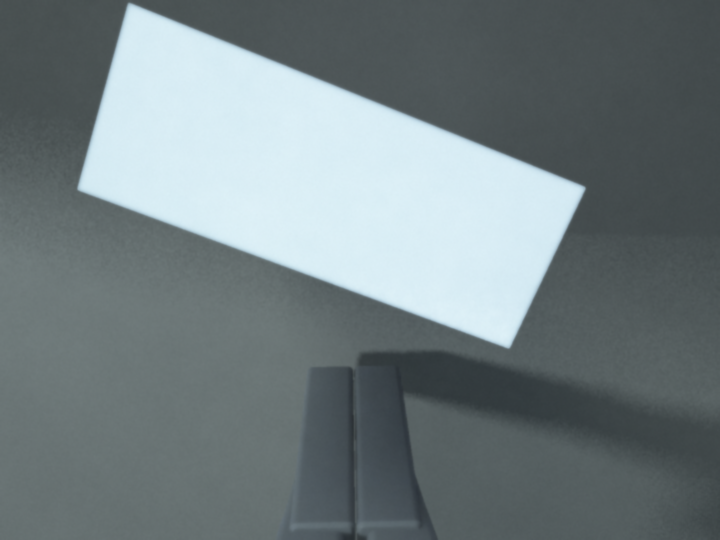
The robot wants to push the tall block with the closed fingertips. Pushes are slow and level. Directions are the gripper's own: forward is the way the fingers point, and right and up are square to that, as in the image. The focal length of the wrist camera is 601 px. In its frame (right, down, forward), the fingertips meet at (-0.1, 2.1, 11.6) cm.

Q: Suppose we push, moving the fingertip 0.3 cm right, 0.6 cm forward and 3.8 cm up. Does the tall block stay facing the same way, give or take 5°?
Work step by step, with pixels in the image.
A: The push goes from (353, 380) to (365, 179).
In the image, it goes mostly up.
The center of mass is at (339, 162). Projected to the push's height, it's at (341, 153).
The push's line passes right of the center of mass.
Pushing up, right of the center of mass, turns it counterclockwise.
Answer: No.

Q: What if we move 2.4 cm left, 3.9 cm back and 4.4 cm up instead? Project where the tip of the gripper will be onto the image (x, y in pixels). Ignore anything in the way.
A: (119, 245)

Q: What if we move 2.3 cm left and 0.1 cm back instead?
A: (232, 384)

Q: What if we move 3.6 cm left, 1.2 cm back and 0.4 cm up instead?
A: (147, 406)
